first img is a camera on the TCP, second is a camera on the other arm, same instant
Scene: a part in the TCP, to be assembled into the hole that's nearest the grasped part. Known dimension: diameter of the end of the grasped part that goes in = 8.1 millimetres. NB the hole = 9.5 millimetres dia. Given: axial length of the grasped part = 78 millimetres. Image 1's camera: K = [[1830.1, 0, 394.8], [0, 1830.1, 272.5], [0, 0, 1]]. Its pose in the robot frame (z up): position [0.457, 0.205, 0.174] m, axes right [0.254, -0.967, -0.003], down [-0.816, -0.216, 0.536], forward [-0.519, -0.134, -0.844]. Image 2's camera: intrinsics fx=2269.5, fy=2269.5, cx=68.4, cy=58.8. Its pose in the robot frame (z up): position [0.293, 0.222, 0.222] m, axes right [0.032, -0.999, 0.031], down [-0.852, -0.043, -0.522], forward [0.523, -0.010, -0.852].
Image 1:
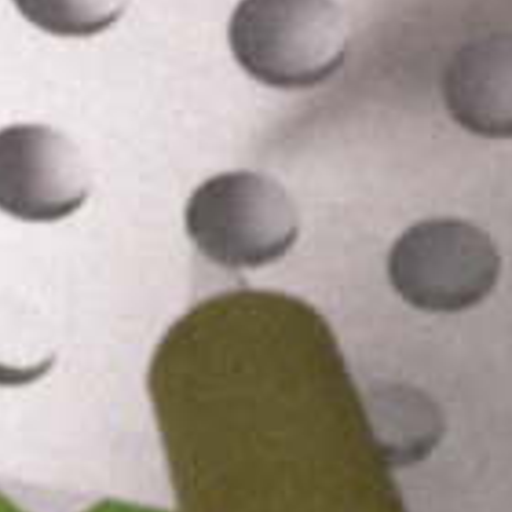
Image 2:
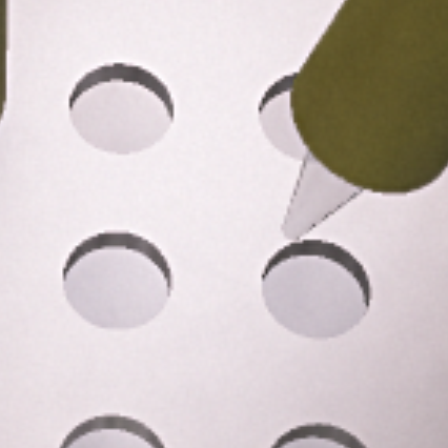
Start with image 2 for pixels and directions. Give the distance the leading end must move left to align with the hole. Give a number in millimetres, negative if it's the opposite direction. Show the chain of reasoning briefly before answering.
Leading end at (290, 232), hole at (315, 288)
Gap along the axis ≈ 7.2 mm
Pushed straight in, it lands at (281, 270)
Its miss has a component of 38.4 px left
Scale that way ≈ 11.57 px/mm
Offset = 38.4 / 11.57 = 3.3 mm
Answer: -3.3
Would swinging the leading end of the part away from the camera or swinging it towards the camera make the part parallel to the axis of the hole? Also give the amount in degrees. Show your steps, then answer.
Leading end at (290, 232)
30 mm back along its center line: (434, 33)
If it were straight, that would be at (337, 45)
The difference has a component of 43.3 px away from the camera
At about 11.34 px/mm, that's 43.3 / 11.34 = 3.8 mm
Its back end leans asin(3.8 / 30) = 7° that way, so its leading end points towards the camera
Answer: 7° away
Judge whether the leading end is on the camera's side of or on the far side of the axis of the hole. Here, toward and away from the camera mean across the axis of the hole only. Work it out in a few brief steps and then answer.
Image 2: leading end at (290, 232), hole at (315, 288)
Image 1: leading end at (201, 241), hole at (241, 220)
Let g be the gap along the axis, d the offset away from image 2's camera, and s the offset to the right in image 2
s ≈ -3.3 mm
In image 2 it looks 4.0 mm out along the axis: 0.45 g + 0.89 d + 0.02 s = 4.0
In image 1 it looks 2.1 mm out along the axis: 0.52 g - 0.81 d + 0.29 s = 2.1
Solving: g = 7.3 mm, d = 0.9 mm
Answer: Far side
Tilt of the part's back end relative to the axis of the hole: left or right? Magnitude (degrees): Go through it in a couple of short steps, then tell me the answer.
Leading end at (290, 232)
30 mm back along its center line: (434, 33)
If it were straight, that would be at (337, 45)
The difference has a component of 90.7 px right
At about 13.68 px/mm, that's 90.7 / 13.68 = 6.6 mm
Its back end leans asin(6.6 / 30) = 13° that way, so its leading end points left
Answer: 13° right
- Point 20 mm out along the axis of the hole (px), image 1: (221, 360)
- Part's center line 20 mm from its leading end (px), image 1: (249, 386)
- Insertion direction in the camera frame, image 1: [0.00, -0.54, 0.84]
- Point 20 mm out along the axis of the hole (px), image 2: (347, 178)
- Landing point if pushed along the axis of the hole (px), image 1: (209, 195)
